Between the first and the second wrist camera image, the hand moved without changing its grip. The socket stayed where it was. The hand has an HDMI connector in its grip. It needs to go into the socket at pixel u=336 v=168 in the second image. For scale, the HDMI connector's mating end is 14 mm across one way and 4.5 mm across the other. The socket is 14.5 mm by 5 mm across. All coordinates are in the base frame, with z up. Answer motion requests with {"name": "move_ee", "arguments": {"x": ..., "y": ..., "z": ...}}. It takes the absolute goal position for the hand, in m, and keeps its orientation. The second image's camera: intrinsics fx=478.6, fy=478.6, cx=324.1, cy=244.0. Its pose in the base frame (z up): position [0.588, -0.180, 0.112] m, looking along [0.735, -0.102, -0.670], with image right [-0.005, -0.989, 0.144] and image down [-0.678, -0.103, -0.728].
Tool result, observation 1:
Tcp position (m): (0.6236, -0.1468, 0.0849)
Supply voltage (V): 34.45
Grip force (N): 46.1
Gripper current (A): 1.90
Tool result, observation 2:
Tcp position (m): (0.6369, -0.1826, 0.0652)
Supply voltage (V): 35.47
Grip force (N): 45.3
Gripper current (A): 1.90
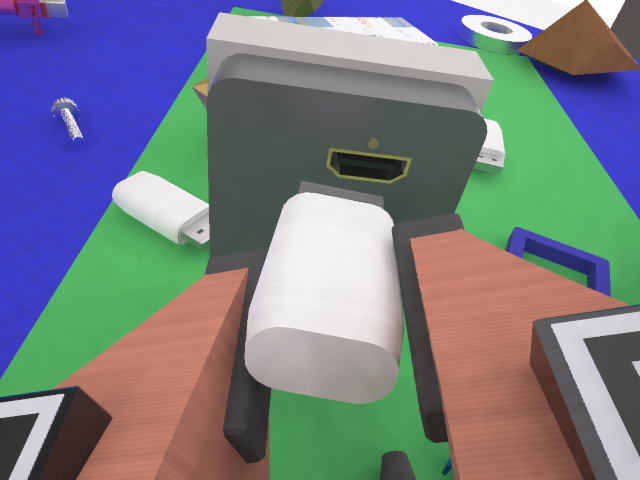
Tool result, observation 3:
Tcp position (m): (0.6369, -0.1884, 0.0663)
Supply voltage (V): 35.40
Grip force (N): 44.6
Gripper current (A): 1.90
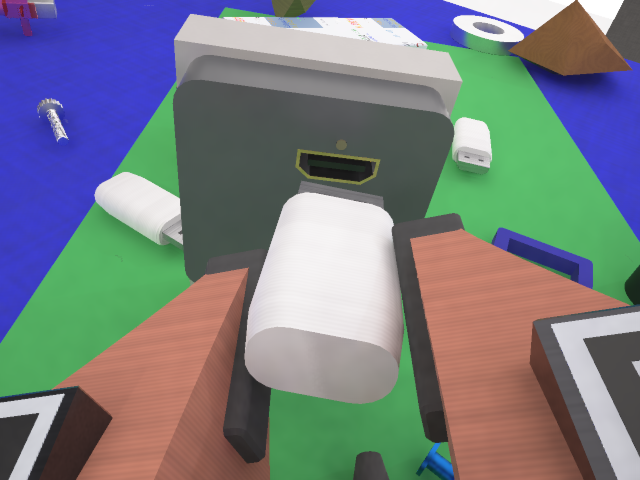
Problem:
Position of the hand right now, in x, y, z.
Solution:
(0.6369, -0.1884, 0.0663)
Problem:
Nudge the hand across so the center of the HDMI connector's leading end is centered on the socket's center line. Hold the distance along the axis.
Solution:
{"name": "move_ee", "arguments": {"x": 0.6369, "y": -0.1884, "z": 0.0646}}
